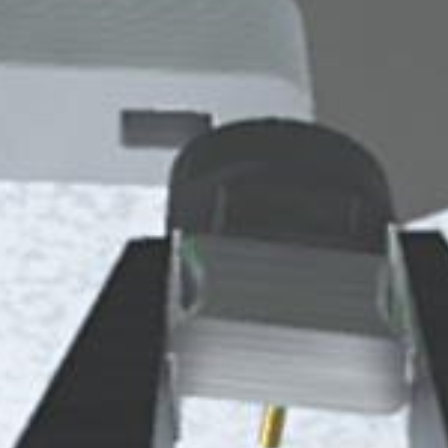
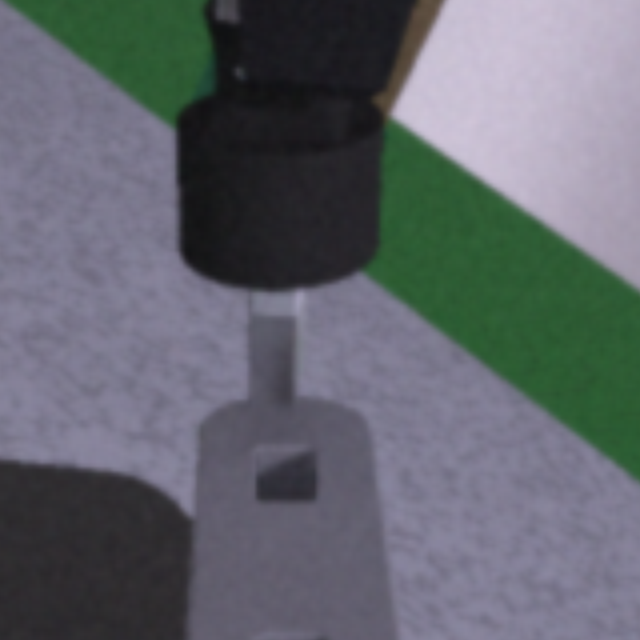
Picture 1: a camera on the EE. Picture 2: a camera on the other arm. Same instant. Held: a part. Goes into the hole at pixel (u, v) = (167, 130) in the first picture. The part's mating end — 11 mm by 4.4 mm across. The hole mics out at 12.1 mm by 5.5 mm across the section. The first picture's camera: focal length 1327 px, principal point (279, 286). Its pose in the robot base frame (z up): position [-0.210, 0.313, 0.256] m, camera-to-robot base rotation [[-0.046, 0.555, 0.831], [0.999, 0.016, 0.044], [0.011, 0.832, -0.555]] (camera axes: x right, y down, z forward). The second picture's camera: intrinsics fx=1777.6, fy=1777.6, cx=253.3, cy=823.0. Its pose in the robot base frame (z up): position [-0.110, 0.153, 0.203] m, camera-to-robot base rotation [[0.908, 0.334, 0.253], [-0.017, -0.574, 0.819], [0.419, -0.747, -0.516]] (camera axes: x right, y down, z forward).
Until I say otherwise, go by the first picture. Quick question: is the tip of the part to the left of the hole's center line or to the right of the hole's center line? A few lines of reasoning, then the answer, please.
Tip at (276, 139), hole at (167, 130)
Gap along the axis ≈ 2.8 mm
Pushed straight in, it lands at (276, 130)
Its miss has a component of 109.2 px right
Scale that way ≈ 7.71 px/mm
Offset = 109.2 / 7.71 = 14.2 mm
Answer: Right
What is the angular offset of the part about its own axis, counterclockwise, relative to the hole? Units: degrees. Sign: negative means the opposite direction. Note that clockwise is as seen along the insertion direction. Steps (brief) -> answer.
Across its tip, its midline runs from (236, 134) to (316, 144)
Matched to the hole, that would run from (236, 138) to (317, 141)
So it's rolled about 6° clockwise
Answer: -6
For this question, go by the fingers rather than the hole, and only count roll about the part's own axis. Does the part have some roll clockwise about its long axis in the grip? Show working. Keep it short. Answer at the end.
Across its tip, its midline runs from (236, 134) to (316, 144)
Square in the fingers, that would run from (236, 140) to (317, 138)
So it's rolled about 10° clockwise
Answer: Yes
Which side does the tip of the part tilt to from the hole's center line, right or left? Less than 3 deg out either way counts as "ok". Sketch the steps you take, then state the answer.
Tip at (276, 139)
50 mm back along its center line: (291, 362)
If it were straight, that would be at (291, 362)
The difference has a component of 0.0 px right
At about 10.38 px/mm, that's 0.0 / 10.38 = 0.0 mm
Its rear end leans asin(0.0 / 50) = 0° that way
Answer: ok
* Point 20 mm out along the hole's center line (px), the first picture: (159, 202)
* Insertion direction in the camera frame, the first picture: [-0.03, -0.52, 0.85]
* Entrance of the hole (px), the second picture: (285, 472)
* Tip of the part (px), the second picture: (278, 385)
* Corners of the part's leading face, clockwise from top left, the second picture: (261, 365), (303, 367), (295, 407), (251, 405)
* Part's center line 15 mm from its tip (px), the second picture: (279, 231)
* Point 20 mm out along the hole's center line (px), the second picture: (288, 255)
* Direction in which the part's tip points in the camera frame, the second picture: [0.00, 0.82, 0.57]
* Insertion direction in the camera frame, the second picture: [0.00, 0.82, 0.57]
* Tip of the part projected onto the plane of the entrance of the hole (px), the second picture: (277, 413)
